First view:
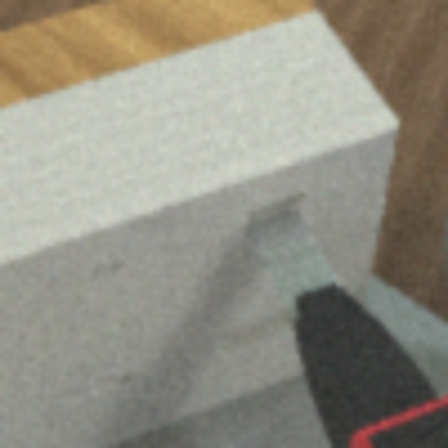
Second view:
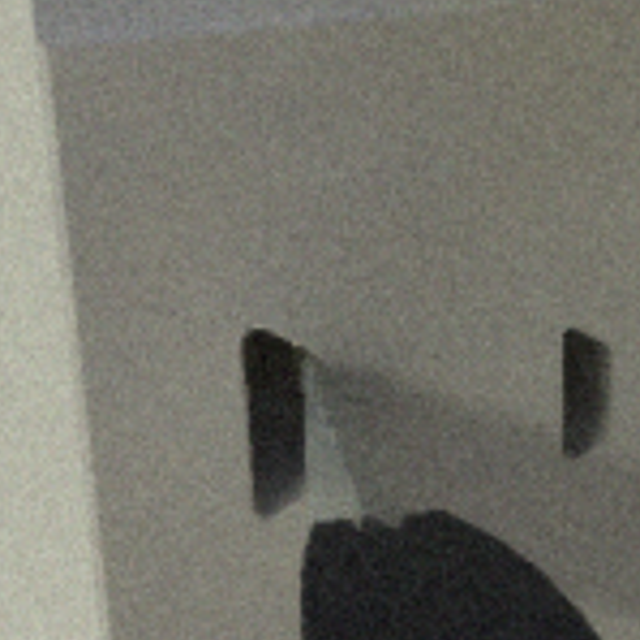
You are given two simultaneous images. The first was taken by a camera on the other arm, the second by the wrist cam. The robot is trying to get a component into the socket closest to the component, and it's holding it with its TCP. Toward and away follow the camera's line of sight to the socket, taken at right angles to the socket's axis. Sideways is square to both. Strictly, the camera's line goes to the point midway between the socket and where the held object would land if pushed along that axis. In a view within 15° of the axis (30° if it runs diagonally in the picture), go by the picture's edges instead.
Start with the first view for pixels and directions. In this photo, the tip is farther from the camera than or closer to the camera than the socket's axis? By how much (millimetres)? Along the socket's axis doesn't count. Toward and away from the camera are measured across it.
farther, 1.8 mm
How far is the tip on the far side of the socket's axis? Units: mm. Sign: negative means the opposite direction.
1.8
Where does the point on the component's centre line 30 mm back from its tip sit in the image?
(352, 368)
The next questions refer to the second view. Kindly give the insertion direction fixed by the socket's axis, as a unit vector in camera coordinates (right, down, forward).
[-0.12, -0.49, 0.86]
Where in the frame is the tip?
(329, 436)
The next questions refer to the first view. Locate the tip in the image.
(268, 222)
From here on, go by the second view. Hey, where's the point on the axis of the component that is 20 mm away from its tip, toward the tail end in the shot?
(391, 608)
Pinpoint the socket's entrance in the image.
(285, 423)
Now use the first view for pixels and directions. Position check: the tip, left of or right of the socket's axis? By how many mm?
left, 1.8 mm
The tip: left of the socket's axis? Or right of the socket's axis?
left
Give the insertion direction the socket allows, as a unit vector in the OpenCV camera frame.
[-0.40, -0.61, 0.69]
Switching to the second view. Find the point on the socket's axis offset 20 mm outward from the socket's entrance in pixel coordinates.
(327, 592)
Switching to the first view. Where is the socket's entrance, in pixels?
(273, 210)
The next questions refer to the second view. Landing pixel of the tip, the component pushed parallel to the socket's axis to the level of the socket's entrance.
(328, 435)
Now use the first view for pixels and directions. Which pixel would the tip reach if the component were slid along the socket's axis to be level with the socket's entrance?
(267, 221)
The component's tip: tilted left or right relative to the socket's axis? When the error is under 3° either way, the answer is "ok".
ok
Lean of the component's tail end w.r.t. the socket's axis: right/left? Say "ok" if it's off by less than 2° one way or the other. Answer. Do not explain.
ok
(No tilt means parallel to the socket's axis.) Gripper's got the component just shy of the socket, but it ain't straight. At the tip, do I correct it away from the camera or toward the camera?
Away
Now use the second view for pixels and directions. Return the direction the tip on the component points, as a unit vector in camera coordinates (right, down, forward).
[-0.16, -0.50, 0.85]
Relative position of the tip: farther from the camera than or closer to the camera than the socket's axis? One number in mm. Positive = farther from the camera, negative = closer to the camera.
1.4
